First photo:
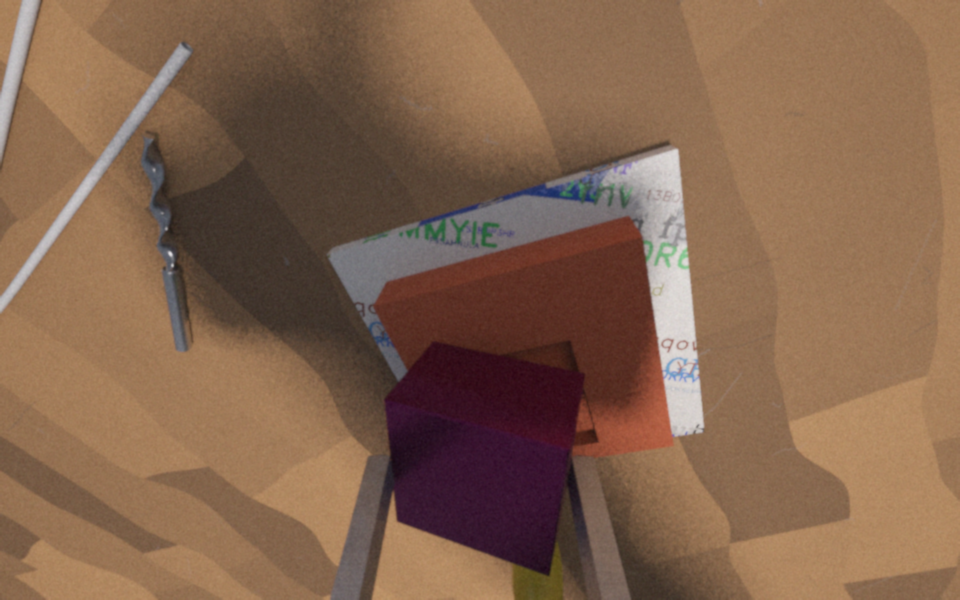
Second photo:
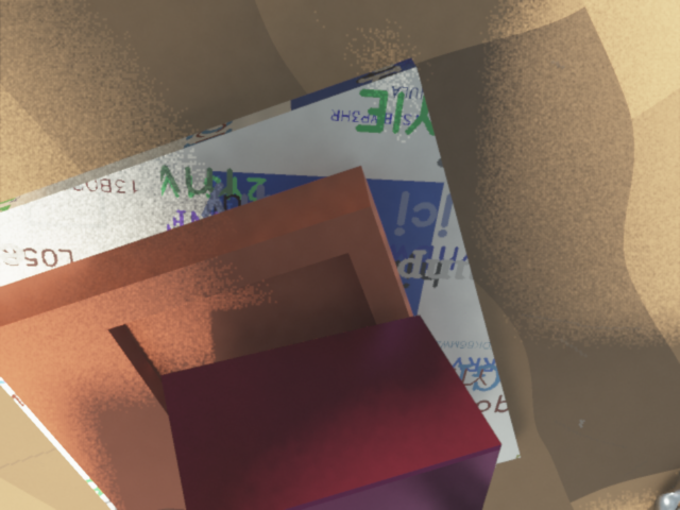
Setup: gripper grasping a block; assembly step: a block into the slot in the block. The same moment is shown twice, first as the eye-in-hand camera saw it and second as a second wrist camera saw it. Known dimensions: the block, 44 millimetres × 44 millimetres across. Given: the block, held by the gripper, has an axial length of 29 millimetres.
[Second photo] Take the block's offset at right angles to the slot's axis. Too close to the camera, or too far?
Too far.
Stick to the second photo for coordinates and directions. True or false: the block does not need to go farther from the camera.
True
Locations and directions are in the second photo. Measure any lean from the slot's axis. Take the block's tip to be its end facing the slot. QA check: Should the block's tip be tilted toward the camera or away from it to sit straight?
The tip should be tilted 5° away from the camera.
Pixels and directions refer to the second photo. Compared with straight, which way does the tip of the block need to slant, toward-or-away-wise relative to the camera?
Away from the camera
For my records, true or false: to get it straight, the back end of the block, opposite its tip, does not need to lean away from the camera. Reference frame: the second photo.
True
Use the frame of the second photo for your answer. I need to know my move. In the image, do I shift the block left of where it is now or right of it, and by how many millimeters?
Left of it, 5 mm
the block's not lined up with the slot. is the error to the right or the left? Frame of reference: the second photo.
to the right
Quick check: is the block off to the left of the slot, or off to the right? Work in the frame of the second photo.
It's off to the right.
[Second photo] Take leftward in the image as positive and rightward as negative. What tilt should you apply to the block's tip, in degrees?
-15°
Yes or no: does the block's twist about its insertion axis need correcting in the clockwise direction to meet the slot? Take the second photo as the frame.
No
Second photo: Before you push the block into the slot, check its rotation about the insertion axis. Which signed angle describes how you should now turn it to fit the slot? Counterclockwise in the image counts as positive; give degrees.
+19°
